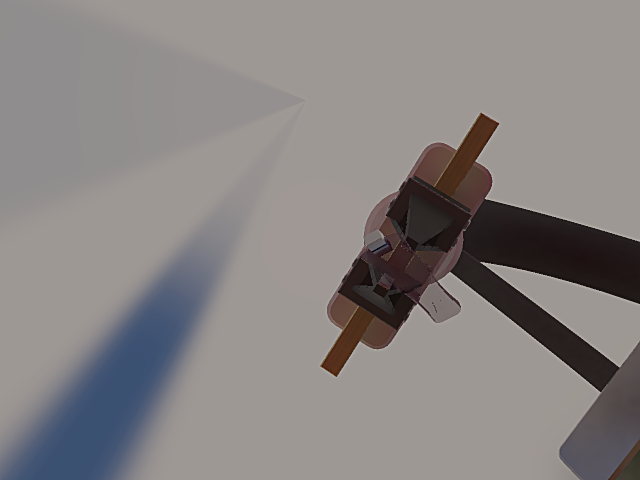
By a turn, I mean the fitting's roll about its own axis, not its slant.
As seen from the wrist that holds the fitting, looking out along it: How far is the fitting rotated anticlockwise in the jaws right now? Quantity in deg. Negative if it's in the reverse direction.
+26
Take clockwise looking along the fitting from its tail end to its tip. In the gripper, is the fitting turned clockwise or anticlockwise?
anticlockwise
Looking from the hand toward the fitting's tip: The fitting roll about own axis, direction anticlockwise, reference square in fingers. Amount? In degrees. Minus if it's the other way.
+26
